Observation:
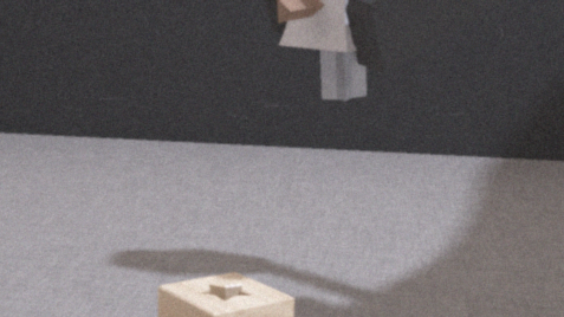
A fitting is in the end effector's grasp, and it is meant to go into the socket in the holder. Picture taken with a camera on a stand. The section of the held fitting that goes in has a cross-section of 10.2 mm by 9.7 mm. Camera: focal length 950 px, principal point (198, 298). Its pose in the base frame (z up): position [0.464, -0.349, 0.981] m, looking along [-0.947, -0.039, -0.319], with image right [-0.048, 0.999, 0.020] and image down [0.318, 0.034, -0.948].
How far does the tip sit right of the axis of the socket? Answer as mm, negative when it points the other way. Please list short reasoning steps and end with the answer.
Tip at (343, 96), socket at (225, 291)
Gap along the axis ≈ 42.2 mm
Pushed straight in, it lands at (331, 271)
Its miss has a component of 105.2 px right
Scale that way ≈ 4.24 px/mm
Offset = 105.2 / 4.24 = 24.8 mm
=> 24.8

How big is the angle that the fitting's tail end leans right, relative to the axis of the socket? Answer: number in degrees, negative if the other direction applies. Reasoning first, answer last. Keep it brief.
Tip at (343, 96)
10 mm back along its center line: (342, 52)
If it were straight, that would be at (346, 52)
The difference has a component of 4.4 px left
At about 4.43 px/mm, that's 4.4 / 4.43 = 1.0 mm
Its tail end leans asin(1.0 / 10) = 6° that way, so its tip points right
=> -6

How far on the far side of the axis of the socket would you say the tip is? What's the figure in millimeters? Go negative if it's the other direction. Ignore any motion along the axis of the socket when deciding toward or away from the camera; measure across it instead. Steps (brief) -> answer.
Tip at (343, 96), socket at (225, 291)
Gap along the axis ≈ 42.2 mm
Pushed straight in, it lands at (331, 271)
Its miss has a component of 25.2 px away from the camera
Scale that way ≈ 1.26 px/mm
Offset = 25.2 / 1.26 = 20.0 mm
=> 20.0

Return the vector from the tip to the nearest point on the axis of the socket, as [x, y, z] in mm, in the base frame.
[18.7, -25.8, 0.0]

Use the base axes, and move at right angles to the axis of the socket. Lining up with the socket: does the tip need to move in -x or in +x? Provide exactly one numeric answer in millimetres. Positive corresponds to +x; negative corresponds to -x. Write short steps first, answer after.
Move right ≈ -24.8 mm, along [0.05, 1.00, 0.00]
Move away from the camera ≈ -20.0 mm, along [-1.00, 0.05, 0.00]
x: -24.8 × 0.05 + -20.0 × -1.0 = 18.8 mm
=> 18.8

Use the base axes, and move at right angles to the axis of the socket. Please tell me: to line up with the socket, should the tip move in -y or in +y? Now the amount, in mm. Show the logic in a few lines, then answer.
Move right ≈ -24.8 mm, along [0.05, 1.00, 0.00]
Move away from the camera ≈ -20.0 mm, along [-1.00, 0.05, 0.00]
y: -24.8 × 1.0 + -20.0 × 0.05 = -25.8 mm
=> -y, 25.8 mm

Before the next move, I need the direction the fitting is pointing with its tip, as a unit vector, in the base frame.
[-0.08, 0.10, -0.99]

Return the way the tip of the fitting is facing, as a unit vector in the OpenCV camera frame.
[0.09, 0.92, 0.39]

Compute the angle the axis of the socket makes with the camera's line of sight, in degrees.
72 degrees
